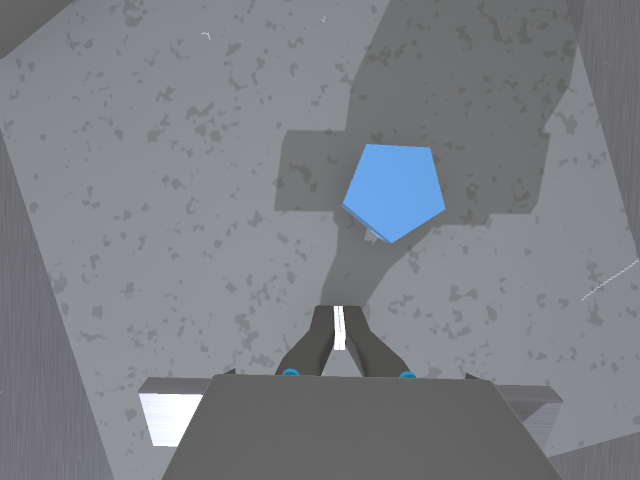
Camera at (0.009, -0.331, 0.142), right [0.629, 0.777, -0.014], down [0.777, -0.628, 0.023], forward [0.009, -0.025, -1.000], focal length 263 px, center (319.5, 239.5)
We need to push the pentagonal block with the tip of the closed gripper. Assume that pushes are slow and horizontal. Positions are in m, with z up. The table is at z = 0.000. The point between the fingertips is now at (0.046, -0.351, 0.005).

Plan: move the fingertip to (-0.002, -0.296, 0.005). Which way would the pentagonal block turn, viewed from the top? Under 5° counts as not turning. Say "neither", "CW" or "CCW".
CW

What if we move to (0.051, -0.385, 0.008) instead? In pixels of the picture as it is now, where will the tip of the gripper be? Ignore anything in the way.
(292, 363)

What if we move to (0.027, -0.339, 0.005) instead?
(332, 269)

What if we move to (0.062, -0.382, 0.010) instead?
(310, 377)
